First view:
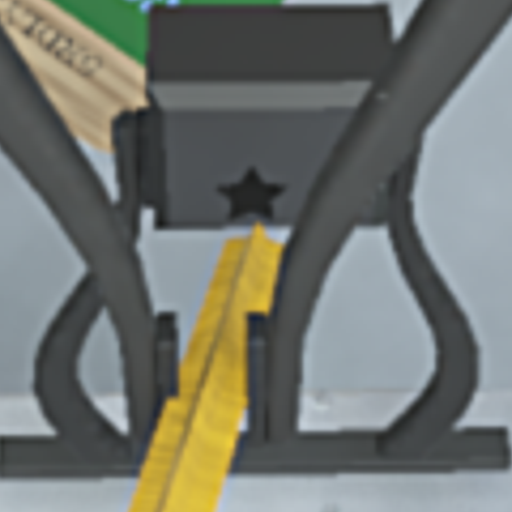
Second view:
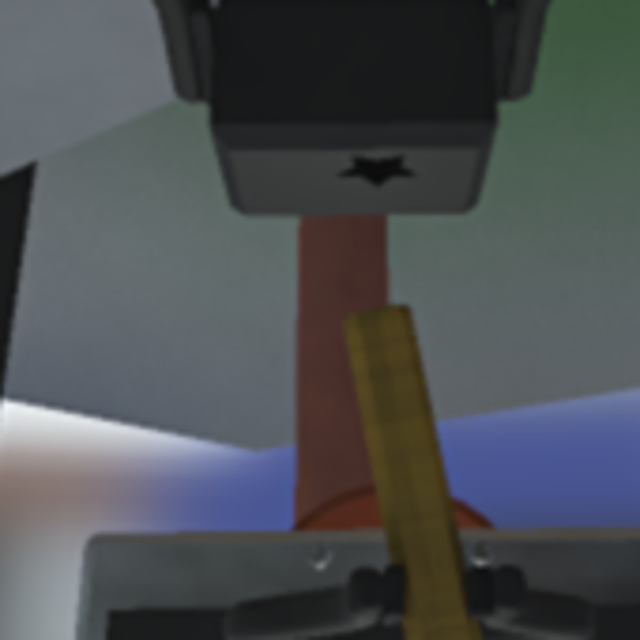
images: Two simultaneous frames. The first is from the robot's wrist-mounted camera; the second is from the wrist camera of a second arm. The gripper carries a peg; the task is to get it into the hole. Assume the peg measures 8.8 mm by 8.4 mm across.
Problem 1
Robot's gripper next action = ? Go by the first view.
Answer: Swing the peg's rear end 11 degrees right and 14 degrees away from the camera, pivoting on its leading end. Shift the peg 1 mm left and 5 mm away from the camera. Then slide it straight in.
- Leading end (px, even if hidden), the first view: (258, 249)
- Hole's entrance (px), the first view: (251, 196)
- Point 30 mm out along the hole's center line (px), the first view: (258, 345)
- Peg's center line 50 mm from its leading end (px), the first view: (184, 482)
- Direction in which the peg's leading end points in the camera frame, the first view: [0.17, -0.62, 0.77]
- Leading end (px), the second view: (376, 308)
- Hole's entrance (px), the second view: (377, 169)
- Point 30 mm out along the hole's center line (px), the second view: (381, 407)
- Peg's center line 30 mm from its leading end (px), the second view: (428, 559)
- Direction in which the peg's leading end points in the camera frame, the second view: [-0.20, -0.95, 0.24]
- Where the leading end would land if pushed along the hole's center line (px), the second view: (374, 185)
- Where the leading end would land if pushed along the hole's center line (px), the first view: (254, 169)
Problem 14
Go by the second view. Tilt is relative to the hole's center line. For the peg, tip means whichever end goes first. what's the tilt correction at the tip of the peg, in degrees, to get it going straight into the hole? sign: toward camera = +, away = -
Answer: -13°
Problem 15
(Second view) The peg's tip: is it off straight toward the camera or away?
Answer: Toward, by 13°.
